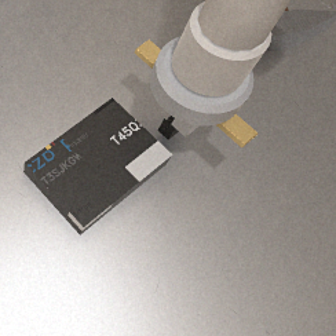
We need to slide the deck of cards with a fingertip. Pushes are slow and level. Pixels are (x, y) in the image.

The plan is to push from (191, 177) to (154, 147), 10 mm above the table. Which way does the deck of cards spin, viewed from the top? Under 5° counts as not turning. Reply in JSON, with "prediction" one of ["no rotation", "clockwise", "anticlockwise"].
{"prediction": "anticlockwise"}
